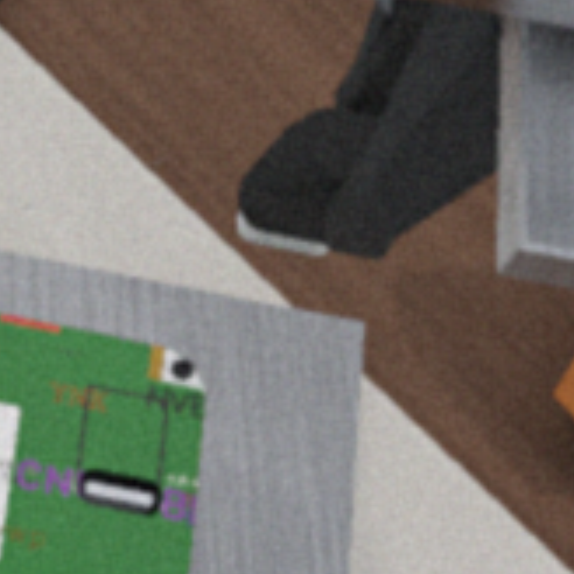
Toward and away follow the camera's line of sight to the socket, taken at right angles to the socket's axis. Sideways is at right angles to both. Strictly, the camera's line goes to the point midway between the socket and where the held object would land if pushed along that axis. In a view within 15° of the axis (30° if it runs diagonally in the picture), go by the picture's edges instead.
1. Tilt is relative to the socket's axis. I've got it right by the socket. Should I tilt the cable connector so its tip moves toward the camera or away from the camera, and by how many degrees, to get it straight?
Tip toward the camera, 14°
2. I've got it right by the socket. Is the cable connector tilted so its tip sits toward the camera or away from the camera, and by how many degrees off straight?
Tip away from the camera, 14°
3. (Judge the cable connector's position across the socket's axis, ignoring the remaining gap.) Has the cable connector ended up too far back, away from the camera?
Yes
